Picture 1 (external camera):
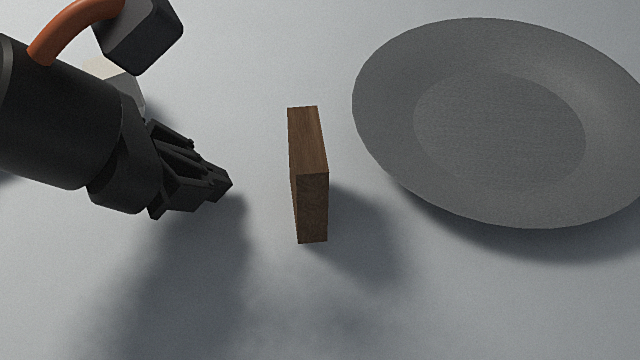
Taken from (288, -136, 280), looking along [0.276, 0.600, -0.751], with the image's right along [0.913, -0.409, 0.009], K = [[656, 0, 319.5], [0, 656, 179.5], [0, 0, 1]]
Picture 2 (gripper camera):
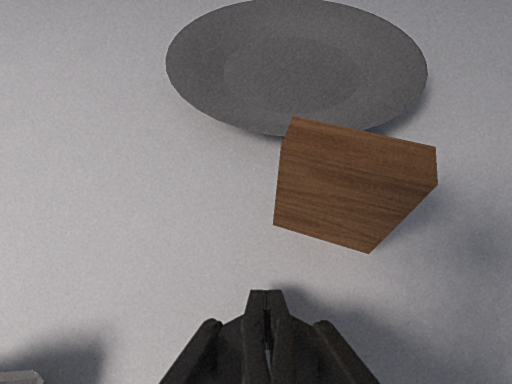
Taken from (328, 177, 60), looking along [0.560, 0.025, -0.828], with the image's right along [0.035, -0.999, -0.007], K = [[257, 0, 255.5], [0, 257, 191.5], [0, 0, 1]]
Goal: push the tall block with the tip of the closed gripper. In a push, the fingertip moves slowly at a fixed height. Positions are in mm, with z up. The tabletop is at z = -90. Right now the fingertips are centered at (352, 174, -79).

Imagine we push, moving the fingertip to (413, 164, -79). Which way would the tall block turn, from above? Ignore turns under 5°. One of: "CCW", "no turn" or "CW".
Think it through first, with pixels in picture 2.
The push goes from (265, 308) to (281, 203).
In picture 2, it goes mostly up.
The center of mass is at (336, 194). Projected to the push's height, it's at (325, 217).
The push's line passes left of the center of mass.
Pushing up, left of the center of mass, turns it clockwise.
Answer: CW
